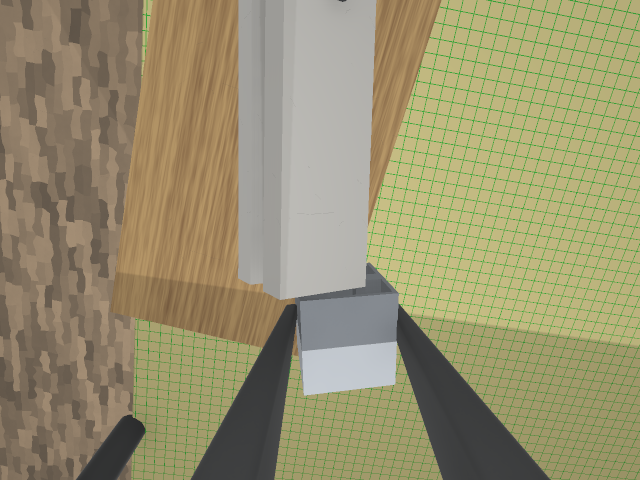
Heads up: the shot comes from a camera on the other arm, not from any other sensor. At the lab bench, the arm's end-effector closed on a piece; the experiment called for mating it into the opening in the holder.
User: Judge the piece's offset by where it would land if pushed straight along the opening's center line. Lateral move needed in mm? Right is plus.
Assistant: 17.9 mm

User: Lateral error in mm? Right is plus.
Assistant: -17.9 mm

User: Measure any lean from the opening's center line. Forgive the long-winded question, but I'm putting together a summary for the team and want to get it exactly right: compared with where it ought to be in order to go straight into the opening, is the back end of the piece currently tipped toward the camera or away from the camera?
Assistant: Away

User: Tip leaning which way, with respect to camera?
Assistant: Toward the camera.

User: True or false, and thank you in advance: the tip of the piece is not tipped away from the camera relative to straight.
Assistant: True

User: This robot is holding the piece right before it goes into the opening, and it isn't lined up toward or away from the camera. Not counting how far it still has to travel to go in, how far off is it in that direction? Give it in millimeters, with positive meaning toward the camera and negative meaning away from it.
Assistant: +31.7 mm

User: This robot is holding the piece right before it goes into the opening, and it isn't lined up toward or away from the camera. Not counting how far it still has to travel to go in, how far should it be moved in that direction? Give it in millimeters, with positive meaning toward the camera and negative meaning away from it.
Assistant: -31.7 mm

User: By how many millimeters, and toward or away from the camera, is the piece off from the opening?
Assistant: 31.7 mm toward the camera.

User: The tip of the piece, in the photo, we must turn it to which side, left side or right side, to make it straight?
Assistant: right

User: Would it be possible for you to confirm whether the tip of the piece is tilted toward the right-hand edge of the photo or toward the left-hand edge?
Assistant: It is tilted toward the left-hand edge.

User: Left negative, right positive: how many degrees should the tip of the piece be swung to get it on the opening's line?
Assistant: 3°
